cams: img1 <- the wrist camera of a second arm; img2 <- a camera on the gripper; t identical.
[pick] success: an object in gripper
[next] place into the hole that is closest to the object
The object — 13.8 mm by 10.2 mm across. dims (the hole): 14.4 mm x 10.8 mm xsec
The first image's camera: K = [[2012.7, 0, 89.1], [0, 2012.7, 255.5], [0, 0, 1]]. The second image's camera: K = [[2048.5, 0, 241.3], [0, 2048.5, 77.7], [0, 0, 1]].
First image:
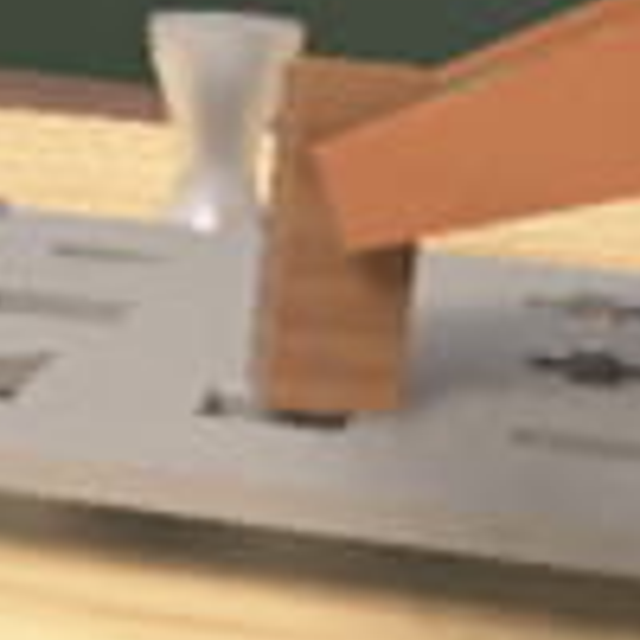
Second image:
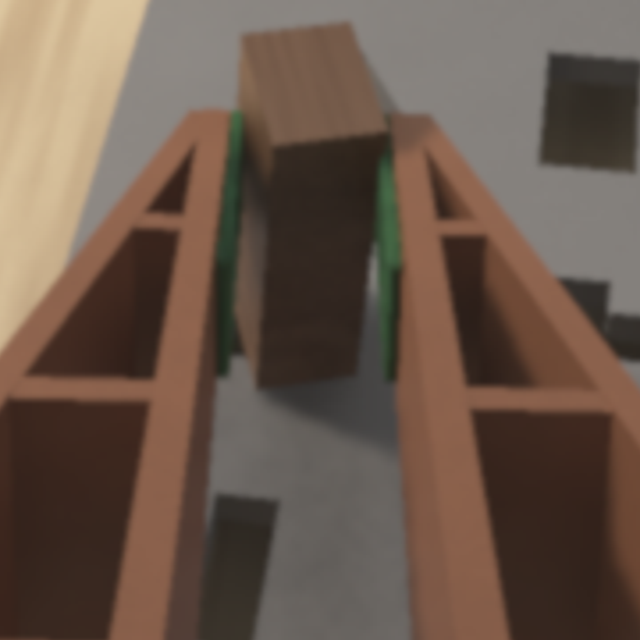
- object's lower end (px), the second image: [290, 327]
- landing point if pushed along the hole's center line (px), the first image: [318, 409]
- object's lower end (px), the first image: [319, 400]
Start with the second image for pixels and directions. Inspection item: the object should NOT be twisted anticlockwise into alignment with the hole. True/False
True
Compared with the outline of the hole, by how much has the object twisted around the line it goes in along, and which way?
Anticlockwise, 21°.
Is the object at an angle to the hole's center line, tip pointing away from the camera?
yes
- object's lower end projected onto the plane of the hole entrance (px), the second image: [291, 333]
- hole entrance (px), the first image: [278, 406]
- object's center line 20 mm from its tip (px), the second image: [302, 195]
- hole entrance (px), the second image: [287, 302]
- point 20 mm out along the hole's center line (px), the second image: [282, 163]
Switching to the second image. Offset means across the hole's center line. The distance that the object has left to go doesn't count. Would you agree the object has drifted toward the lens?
Yes
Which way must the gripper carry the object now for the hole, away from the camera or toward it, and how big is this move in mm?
Away from the camera, 4.2 mm.
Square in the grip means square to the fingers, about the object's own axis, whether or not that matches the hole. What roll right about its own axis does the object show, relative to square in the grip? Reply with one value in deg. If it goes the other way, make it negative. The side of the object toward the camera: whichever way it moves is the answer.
13
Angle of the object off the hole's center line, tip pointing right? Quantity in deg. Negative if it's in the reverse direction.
-4
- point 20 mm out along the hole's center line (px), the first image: [293, 220]
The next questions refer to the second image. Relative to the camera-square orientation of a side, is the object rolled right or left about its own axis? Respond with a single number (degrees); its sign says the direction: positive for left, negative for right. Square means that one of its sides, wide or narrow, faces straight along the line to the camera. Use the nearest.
-17
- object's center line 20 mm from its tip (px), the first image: [343, 212]
